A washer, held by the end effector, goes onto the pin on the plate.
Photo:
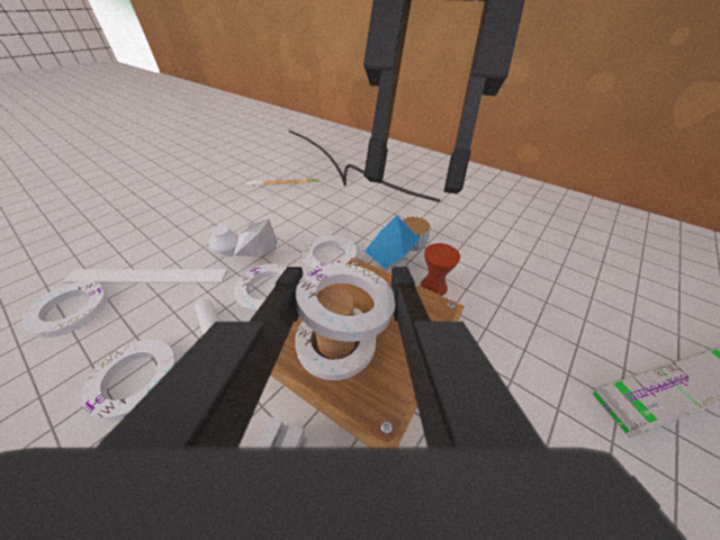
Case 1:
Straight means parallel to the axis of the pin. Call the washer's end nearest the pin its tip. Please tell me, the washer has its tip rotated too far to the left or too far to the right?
Too far to the left.

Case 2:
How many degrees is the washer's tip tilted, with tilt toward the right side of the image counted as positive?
-10°

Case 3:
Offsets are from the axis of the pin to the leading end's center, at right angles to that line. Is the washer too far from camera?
No

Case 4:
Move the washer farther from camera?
Yes

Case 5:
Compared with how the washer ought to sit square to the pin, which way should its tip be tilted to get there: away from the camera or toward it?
Away from the camera

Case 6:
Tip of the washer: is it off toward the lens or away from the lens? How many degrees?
Toward the lens, 6°

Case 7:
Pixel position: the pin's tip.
[332, 303]

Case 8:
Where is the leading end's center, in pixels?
[345, 302]

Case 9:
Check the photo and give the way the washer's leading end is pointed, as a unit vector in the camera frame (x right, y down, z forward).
[-0.16, 0.79, 0.59]

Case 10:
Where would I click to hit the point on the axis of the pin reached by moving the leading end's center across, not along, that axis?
[331, 297]

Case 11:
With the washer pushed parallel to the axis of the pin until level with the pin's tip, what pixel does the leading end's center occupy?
[345, 309]
